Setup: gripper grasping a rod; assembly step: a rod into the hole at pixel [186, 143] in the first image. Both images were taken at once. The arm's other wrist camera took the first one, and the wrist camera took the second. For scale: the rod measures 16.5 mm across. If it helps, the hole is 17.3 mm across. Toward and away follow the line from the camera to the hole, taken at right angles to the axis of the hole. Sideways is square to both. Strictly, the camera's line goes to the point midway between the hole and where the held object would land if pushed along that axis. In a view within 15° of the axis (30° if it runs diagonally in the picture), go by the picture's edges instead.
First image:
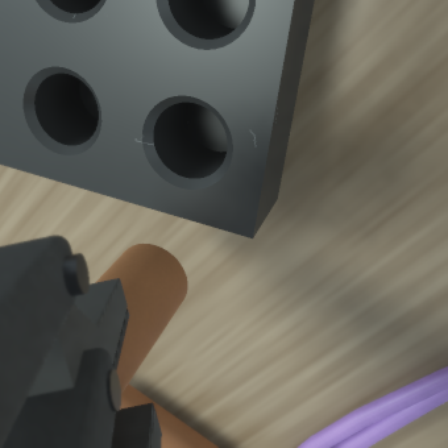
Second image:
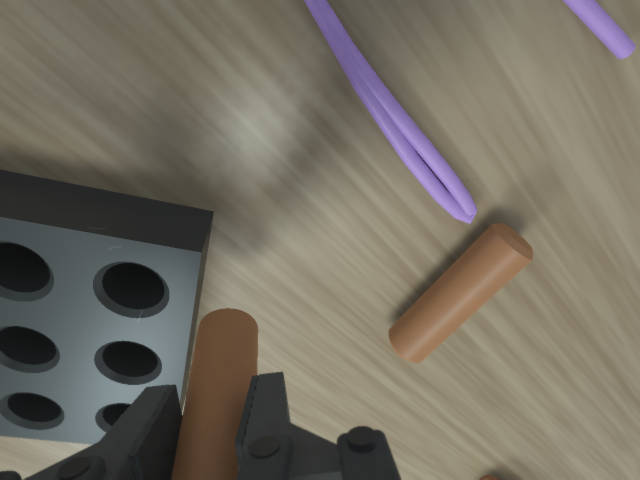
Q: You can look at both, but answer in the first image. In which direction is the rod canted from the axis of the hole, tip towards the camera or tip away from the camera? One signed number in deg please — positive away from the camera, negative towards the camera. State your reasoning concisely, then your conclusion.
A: Tip at (156, 272)
10 mm back along its center line: (135, 298)
If it were straight, that would be at (135, 296)
The difference has a component of 1.3 px away from the camera
At about 3.81 px/mm, that's 1.3 / 3.81 = 0.3 mm
Its tail end leans asin(0.3 / 10) = 2° that way, so its tip points towards the camera
Answer: -2
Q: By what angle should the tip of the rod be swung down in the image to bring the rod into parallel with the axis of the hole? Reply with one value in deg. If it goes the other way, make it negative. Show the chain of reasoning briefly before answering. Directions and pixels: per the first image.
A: Tip at (156, 272)
10 mm back along its center line: (135, 298)
If it were straight, that would be at (135, 296)
The difference has a component of 1.5 px down in the image
At about 4.94 px/mm, that's 1.5 / 4.94 = 0.3 mm
Its tail end leans asin(0.3 / 10) = 2° that way, so its tip points up in the image
Answer: 2
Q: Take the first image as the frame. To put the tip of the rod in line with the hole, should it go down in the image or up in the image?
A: up
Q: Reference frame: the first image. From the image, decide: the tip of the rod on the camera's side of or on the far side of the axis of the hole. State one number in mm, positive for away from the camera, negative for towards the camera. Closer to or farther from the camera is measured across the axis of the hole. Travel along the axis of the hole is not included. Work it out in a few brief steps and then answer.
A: The first image: tip at (156, 272), hole at (186, 143)
The second image: tip at (229, 325), hole at (131, 291)
Let g be the gap along the axis, d the offset away from the first image's camera, and s the offset downward in the first image
s ≈ 15.4 mm
In the first image it looks 22.3 mm out along the axis: 0.48 g + 0.87 d - 0.12 s = 22.3
In the second image it looks -0.4 mm out along the axis: 0.69 g + 0.23 d - 0.69 s = -0.4
Solving: g = 6.8 mm, d = 24.0 mm
Answer: 24.0
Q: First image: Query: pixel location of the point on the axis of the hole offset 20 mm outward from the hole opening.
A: (144, 175)
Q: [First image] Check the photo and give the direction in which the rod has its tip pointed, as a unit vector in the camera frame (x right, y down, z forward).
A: [0.34, -0.32, 0.89]
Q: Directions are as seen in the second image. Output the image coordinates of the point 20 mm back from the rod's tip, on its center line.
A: (223, 382)
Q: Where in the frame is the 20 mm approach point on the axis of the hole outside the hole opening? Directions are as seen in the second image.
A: (107, 343)
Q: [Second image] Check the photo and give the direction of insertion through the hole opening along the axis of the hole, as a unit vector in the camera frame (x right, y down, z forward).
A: [-0.06, -0.55, 0.83]
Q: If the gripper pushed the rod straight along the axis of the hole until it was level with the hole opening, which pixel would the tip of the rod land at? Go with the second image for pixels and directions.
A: (231, 308)
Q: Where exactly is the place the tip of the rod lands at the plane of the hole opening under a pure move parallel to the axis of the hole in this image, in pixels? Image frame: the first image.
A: (169, 258)
